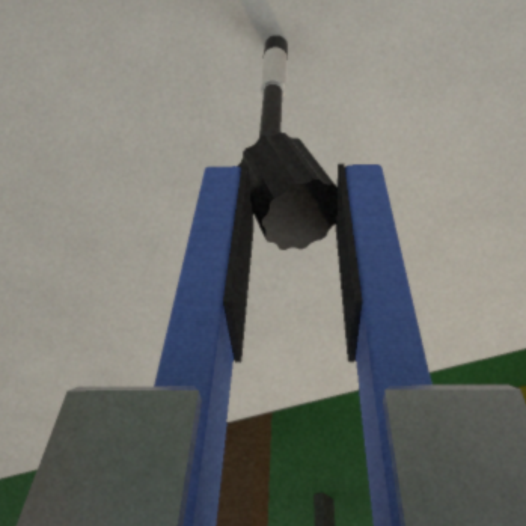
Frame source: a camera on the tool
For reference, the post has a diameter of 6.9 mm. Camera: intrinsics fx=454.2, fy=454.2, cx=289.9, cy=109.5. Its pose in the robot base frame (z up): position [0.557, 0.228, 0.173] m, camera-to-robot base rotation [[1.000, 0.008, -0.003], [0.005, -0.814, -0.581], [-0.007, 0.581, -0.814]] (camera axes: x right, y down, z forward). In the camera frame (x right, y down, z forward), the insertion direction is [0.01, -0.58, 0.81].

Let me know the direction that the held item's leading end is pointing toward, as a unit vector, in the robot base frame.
[-0.37, -0.12, -0.92]
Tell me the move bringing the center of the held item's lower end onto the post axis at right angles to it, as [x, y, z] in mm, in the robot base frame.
[-1.6, -3.2, 0.0]
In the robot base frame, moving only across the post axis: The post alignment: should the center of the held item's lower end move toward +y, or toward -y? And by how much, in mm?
-y, 3.2 mm
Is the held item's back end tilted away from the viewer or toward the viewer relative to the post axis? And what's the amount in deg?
Toward, 9.1 degrees
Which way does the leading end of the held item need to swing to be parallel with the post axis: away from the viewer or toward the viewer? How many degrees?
Toward, 9.1 degrees
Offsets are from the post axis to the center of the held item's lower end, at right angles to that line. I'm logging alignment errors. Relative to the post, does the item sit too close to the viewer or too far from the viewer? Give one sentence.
It sits too close to the viewer.
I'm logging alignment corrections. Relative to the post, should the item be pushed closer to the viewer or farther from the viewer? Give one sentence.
It should be pushed farther from the viewer.
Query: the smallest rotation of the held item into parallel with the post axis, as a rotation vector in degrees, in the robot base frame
[7, -22, 0]
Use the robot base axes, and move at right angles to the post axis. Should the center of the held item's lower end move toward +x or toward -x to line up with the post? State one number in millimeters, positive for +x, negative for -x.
-1.6
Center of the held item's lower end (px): (272, 165)
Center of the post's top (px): (269, 140)
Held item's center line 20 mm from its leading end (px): (300, 209)
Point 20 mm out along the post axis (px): (266, 187)
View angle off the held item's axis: 39.1 degrees
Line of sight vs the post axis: 39.5 degrees
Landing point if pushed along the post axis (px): (274, 132)
